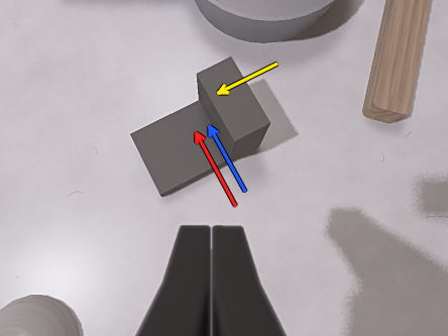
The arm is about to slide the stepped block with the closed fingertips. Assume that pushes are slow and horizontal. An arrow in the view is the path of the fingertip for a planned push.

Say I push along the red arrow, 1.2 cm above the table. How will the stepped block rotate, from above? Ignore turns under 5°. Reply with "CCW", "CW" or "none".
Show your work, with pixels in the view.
The push goes from [235, 205] to [196, 133].
In the view, it goes mostly up.
The center of mass is at [212, 126].
The push's line passes left of the center of mass.
Pushing up, left of the center of mass, turns it clockwise.
Answer: CW
